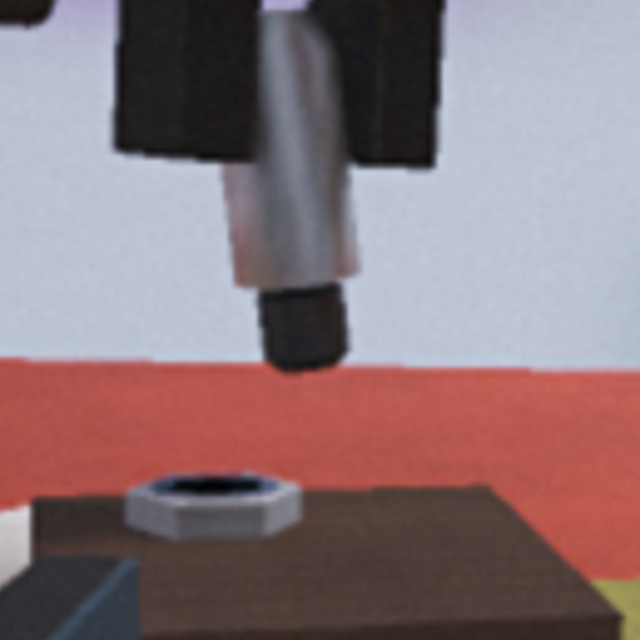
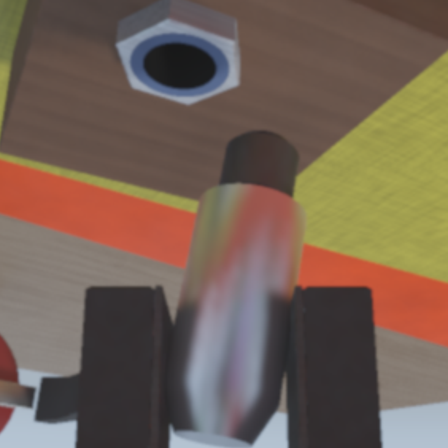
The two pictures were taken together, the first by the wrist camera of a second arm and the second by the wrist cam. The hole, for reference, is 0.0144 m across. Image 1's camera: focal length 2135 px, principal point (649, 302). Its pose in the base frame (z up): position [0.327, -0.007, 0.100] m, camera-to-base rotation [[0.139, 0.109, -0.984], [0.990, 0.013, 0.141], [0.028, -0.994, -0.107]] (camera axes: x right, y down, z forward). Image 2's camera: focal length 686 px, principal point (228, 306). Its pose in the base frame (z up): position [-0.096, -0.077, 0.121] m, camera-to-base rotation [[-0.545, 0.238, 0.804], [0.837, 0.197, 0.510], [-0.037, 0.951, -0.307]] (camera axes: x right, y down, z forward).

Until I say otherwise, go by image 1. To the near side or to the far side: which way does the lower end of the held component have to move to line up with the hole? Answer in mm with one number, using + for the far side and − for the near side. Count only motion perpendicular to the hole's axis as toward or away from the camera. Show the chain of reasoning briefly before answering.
Image 1: tip at (308, 367), hole at (214, 486)
Image 2: tip at (264, 145), hole at (179, 67)
Let g be the gap along the axis, d the offset away from image 1's camera, and s the offset to the right in image 1
s ≈ 13.9 mm
In image 1 it looks 18.3 mm out along the axis: 0.98 g + 0.19 d = 18.3
In image 2 it looks 12.1 mm out along the axis: 0.8 g - 0.54 d + 0.25 s = 12.1
Solving: g = 16.9 mm, d = 9.1 mm
Answer: -9.1
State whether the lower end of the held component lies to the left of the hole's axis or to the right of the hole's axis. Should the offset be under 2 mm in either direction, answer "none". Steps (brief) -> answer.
Tip at (308, 367), hole at (214, 486)
Gap along the axis ≈ 16.9 mm
Pushed straight in, it lands at (307, 474)
Its miss has a component of 92.4 px right
Scale that way ≈ 6.63 px/mm
Offset = 92.4 / 6.63 = 13.9 mm
Answer: Right
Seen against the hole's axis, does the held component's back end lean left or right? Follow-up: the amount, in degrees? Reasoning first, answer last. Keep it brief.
Tip at (308, 367)
50 mm back along its center line: (271, 43)
If it were straight, that would be at (312, 42)
The difference has a component of 41.4 px left
At about 6.68 px/mm, that's 41.4 / 6.68 = 6.2 mm
Its back end leans asin(6.2 / 50) = 7° that way, so its tip points right
Answer: 7 degrees left
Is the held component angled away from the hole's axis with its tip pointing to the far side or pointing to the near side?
Far side
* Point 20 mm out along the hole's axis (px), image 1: (215, 354)
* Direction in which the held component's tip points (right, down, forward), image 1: [0.09, 0.98, 0.17]
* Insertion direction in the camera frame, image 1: [-0.03, 0.99, 0.11]
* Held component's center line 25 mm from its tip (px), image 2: (242, 268)
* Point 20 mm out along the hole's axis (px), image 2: (173, 158)
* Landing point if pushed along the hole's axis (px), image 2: (266, 67)
